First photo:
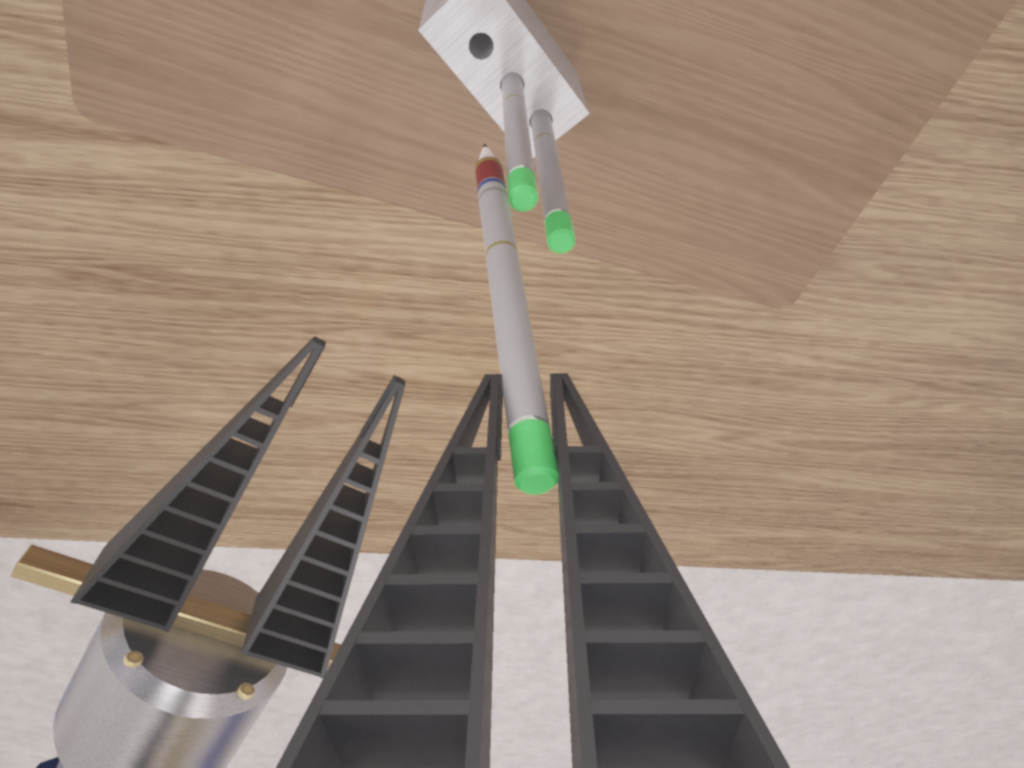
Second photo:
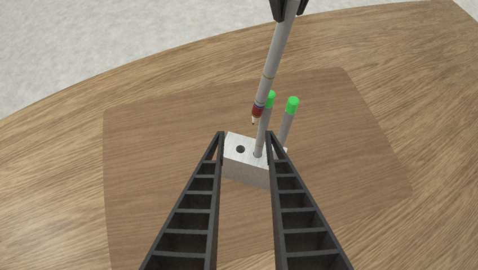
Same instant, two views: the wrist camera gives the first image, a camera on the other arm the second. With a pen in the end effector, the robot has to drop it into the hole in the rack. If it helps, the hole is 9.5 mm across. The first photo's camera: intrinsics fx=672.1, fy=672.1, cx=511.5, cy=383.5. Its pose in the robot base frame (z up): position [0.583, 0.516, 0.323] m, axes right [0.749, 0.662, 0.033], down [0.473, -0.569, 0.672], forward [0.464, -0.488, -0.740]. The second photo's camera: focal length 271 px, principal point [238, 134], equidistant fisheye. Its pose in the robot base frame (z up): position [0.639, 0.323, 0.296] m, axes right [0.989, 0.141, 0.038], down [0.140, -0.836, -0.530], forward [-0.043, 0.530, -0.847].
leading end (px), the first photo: [484, 144]
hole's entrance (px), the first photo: [481, 46]
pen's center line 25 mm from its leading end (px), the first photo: [491, 185]
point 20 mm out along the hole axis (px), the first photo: [481, 63]
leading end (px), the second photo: [252, 124]
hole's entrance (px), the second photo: [240, 149]
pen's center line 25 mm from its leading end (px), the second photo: [258, 106]
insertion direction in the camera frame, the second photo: [-0.04, 0.53, 0.85]
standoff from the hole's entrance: 59.8 mm
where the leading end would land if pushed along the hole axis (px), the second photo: [248, 157]
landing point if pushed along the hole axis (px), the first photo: [484, 81]
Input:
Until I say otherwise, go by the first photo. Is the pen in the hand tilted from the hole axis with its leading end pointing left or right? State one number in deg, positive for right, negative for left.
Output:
-4
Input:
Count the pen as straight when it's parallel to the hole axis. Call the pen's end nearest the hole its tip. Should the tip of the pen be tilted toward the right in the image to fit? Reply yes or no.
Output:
yes
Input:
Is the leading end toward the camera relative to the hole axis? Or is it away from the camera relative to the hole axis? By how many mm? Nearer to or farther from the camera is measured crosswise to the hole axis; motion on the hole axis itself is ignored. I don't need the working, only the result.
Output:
12.5 mm away
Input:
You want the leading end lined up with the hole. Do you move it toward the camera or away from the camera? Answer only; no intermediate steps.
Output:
toward
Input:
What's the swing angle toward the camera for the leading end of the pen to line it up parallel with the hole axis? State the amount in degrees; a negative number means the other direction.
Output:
-4
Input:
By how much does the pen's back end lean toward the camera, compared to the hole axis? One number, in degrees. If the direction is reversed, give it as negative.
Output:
-4
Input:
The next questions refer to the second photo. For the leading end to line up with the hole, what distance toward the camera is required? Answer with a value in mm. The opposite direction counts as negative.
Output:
-9.1
